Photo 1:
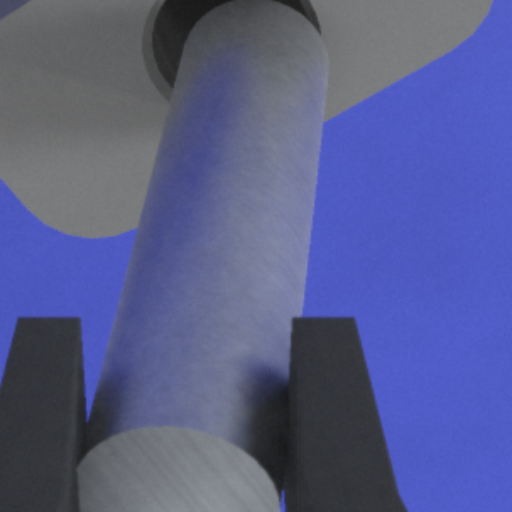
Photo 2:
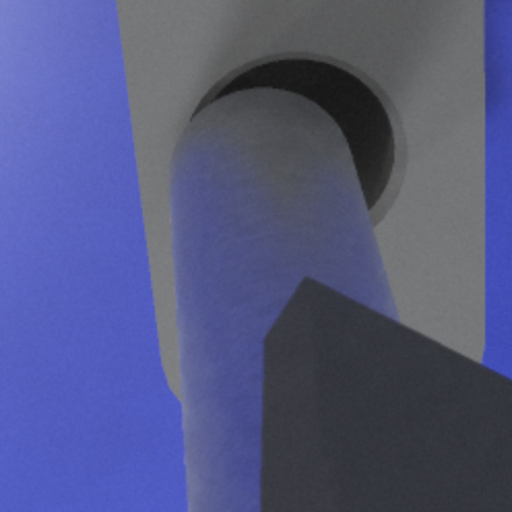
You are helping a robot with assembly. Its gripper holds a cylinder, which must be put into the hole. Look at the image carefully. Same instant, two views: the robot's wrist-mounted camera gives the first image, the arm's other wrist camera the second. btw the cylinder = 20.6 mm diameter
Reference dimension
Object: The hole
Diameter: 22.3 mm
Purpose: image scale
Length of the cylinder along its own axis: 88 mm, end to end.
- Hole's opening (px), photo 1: (231, 46)
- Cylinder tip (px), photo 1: (255, 66)
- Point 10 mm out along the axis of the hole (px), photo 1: (233, 81)
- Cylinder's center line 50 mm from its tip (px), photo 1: (217, 275)
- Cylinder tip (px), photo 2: (261, 178)
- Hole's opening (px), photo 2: (294, 159)
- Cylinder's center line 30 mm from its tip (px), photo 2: (280, 288)
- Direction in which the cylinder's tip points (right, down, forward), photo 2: [-0.04, -0.53, 0.85]
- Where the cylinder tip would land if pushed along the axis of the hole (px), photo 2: (261, 173)
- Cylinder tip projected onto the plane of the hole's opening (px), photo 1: (254, 61)
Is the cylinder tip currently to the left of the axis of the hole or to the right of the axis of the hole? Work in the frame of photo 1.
Right
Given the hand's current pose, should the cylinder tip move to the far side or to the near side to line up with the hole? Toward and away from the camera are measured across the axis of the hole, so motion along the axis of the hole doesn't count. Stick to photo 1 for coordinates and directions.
Near side
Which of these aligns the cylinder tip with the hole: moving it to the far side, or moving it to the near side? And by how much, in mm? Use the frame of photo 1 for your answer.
Near side, 2.7 mm
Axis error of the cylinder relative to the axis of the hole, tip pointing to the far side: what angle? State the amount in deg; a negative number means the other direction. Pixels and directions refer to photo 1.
1
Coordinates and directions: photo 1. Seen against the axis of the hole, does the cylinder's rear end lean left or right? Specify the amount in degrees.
Left, 7°
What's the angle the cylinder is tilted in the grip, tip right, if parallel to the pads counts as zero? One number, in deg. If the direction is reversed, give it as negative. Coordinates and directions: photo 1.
7
